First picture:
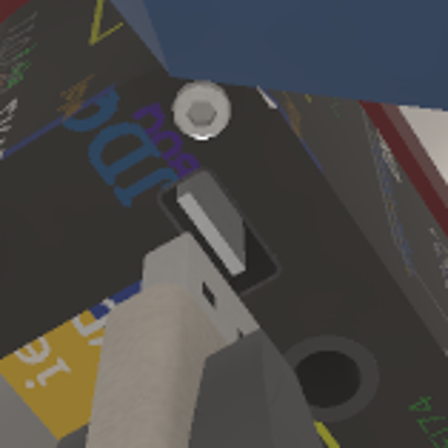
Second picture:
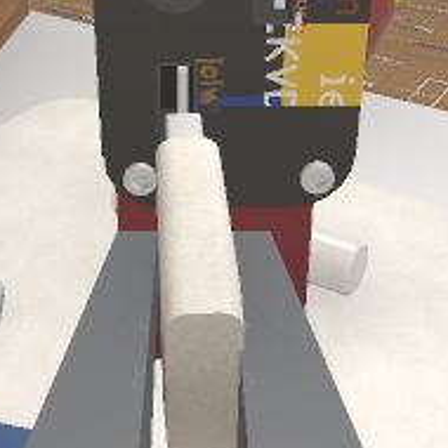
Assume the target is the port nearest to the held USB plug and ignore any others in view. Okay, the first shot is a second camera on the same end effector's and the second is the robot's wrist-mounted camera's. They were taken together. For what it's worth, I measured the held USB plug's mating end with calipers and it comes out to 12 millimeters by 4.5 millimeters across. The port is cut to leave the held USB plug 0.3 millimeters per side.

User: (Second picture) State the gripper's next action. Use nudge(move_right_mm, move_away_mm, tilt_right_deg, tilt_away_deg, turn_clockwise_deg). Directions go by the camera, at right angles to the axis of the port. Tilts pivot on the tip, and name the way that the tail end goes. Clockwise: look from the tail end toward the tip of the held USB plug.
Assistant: nudge(-0.9, -1.2, -2, 0, 0)
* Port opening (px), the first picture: (220, 234)
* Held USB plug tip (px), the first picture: (205, 294)
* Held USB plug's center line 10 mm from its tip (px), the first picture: (201, 361)
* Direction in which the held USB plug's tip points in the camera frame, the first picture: [0.05, -0.51, 0.86]
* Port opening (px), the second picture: (176, 106)
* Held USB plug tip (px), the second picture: (183, 153)
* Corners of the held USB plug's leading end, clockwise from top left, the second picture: (165, 113), (200, 112), (200, 192), (166, 193)
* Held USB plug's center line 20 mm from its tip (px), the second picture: (191, 240)
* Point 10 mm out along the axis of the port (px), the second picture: (176, 140)
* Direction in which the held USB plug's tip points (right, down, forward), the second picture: [-0.05, -0.49, 0.87]
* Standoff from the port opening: 11.6 mm
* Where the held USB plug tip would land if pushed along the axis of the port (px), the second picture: (182, 114)
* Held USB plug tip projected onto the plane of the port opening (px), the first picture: (204, 229)
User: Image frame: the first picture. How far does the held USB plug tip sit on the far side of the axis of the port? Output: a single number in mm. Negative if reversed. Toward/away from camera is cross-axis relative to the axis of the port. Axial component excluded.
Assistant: -0.5
